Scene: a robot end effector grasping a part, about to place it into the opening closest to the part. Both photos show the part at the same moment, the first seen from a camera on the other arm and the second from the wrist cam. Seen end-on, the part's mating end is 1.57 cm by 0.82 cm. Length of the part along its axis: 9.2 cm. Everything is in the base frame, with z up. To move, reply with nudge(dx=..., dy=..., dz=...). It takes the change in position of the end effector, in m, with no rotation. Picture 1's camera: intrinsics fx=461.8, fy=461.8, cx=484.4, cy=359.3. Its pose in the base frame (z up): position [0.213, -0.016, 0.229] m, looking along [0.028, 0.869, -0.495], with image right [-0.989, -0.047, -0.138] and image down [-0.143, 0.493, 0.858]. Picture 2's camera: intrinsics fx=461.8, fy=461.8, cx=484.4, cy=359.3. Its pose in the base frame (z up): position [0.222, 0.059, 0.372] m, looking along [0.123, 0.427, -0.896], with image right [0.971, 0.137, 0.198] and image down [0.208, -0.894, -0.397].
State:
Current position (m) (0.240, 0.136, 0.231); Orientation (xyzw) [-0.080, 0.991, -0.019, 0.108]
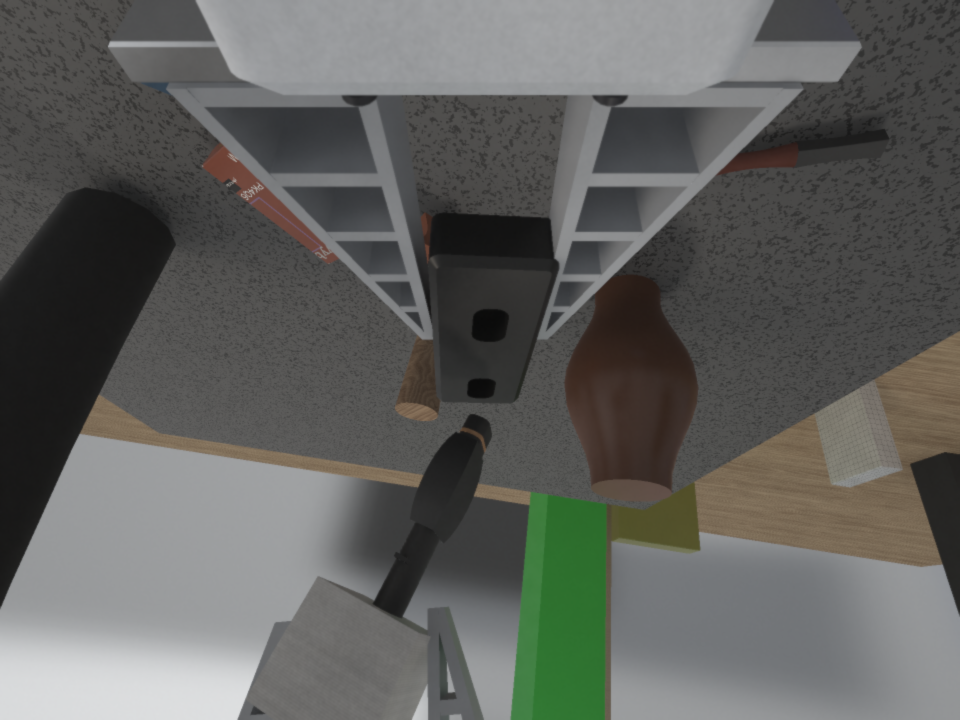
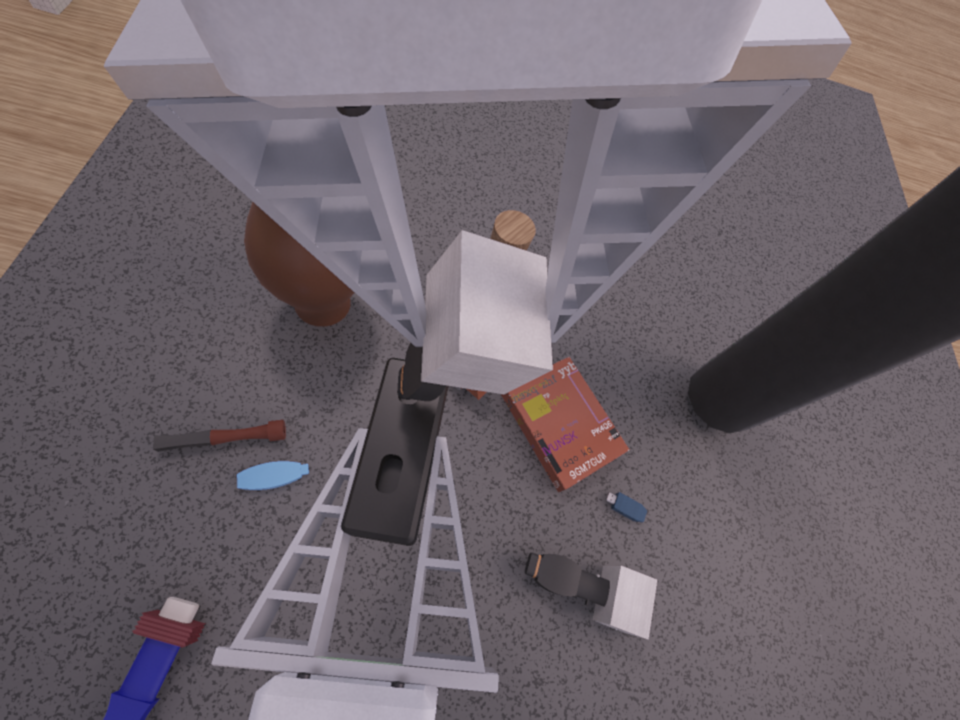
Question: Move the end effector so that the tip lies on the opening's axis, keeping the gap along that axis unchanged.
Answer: nudge(dx=0.000, dy=0.005, dz=0.000)
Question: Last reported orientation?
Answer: [-0.080, 0.991, -0.019, 0.108]
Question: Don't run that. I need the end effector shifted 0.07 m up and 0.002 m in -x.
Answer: nudge(dx=-0.002, dy=0.000, dz=0.070)
